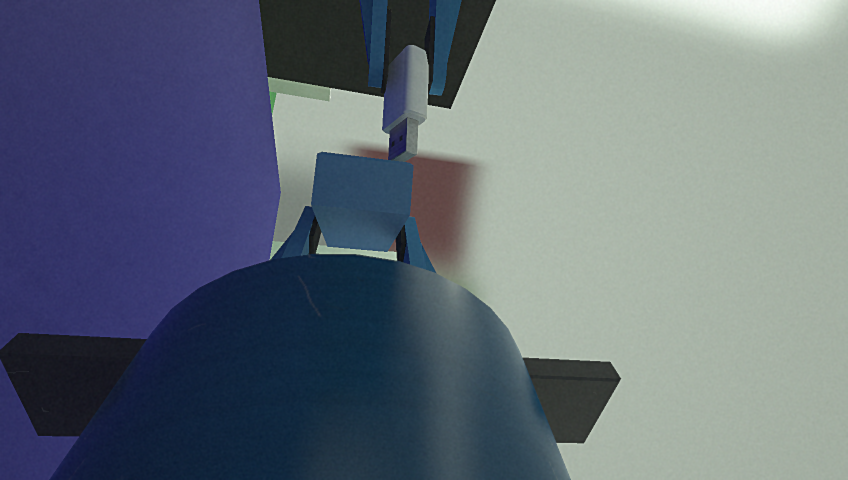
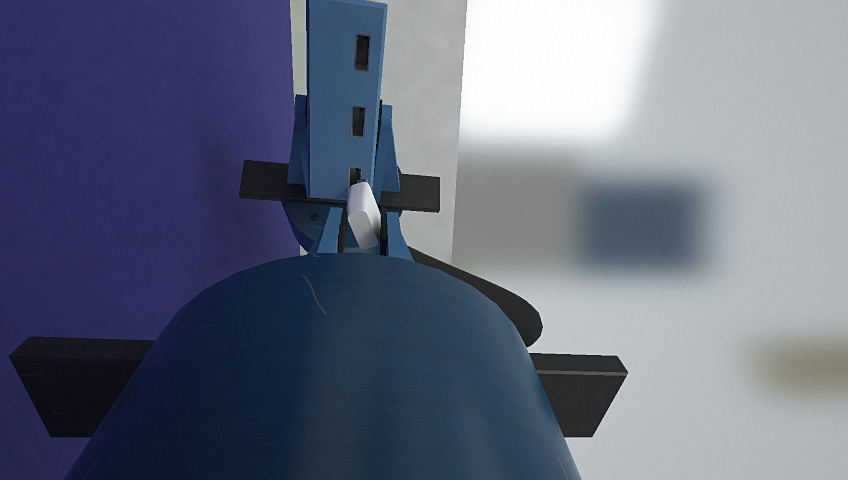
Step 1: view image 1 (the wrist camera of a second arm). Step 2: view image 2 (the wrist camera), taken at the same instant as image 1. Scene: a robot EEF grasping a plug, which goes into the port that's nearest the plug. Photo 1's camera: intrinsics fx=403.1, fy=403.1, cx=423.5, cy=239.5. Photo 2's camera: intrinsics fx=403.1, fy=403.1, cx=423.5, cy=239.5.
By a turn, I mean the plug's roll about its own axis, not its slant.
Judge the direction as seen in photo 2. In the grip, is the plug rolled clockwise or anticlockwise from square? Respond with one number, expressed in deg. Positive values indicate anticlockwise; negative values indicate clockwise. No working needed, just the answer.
23
